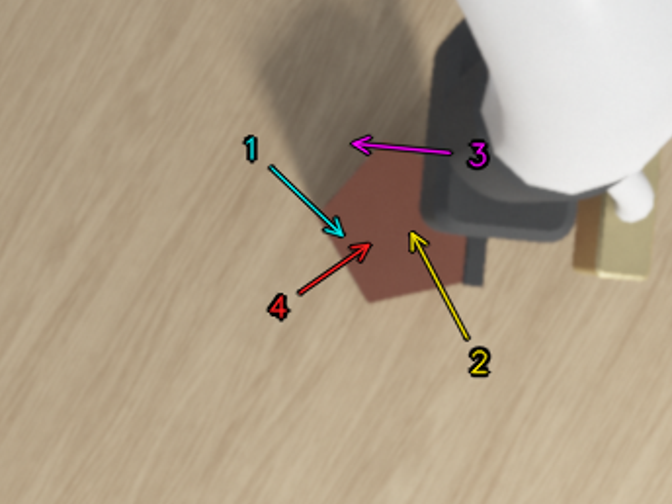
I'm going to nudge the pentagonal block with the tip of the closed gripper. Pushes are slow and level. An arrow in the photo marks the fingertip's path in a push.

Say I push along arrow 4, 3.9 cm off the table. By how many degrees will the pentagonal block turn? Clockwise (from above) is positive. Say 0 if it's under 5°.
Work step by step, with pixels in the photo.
The push goes from [300, 292] to [368, 245].
In the photo, it goes mostly right.
The center of mass is at [398, 224].
The push's line passes through the center of mass.
Pushing right, through the center of mass, slides it with almost no turn.
Answer: 0
